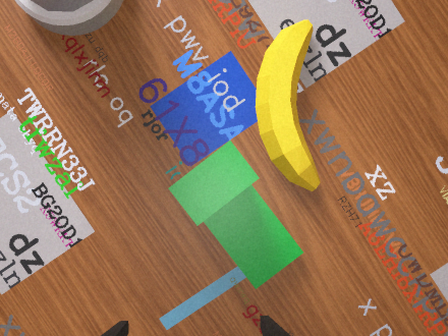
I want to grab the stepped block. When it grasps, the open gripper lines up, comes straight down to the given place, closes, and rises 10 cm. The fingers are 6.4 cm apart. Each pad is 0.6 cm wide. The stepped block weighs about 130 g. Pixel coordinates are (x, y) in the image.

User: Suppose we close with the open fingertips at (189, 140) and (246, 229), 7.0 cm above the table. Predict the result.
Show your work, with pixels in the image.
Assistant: Way in: clear.
The fingers overlap it by 0.4 cm from their tips.
Width at the pads: 2.8 cm
Once gripped, the pads press on it about 5° from head-on.
Weight: about 130 g
Center of mass: (226, 201), 1.6 cm horizontally from the middle of where it's gripped
The pads can hold that.
Answer: It's held firmly, and lifts cleanly.
